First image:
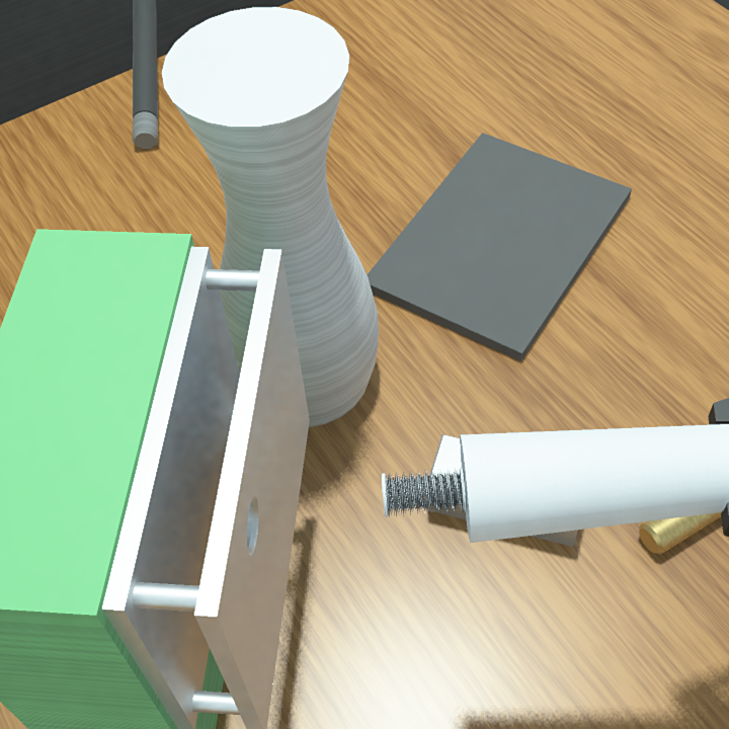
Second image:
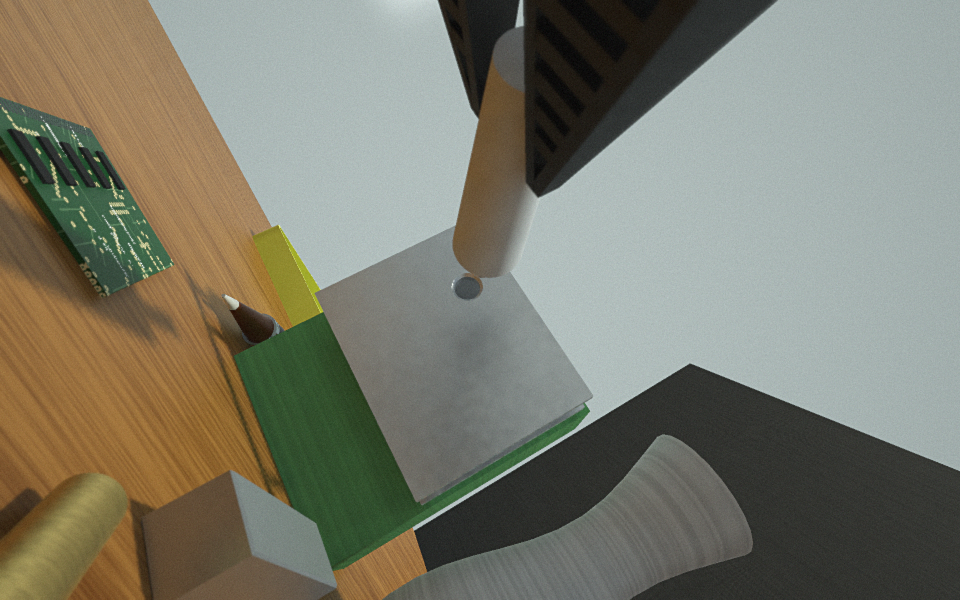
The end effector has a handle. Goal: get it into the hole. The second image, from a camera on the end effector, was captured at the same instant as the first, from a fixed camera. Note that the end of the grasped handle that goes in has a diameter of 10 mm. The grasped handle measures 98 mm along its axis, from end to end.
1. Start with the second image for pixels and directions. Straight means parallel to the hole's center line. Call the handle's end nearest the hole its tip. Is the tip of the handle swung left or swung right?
It's swung left.
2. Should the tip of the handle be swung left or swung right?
It should be swung right.
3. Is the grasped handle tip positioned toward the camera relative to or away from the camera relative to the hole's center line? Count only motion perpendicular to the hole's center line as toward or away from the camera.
toward
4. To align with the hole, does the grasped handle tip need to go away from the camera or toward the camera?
away
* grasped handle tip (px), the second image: [482, 266]
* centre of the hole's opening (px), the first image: [252, 525]
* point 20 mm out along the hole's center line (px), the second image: [466, 263]
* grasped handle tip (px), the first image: [383, 495]
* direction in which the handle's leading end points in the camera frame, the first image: [-1.00, 0.09, 0.05]
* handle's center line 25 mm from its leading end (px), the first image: [497, 486]
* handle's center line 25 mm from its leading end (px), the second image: [490, 235]
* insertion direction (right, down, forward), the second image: [0.00, 0.42, 0.91]
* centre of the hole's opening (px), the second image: [467, 286]
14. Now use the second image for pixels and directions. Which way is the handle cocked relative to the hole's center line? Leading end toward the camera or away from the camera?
away
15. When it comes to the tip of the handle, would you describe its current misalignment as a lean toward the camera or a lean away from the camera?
Away
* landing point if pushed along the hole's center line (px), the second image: [481, 298]
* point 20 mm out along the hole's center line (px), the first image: [343, 530]
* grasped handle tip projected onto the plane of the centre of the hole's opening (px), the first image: [256, 488]
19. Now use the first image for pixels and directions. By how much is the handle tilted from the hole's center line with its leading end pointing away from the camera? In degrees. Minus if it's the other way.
-1
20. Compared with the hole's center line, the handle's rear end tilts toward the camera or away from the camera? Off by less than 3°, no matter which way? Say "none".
none
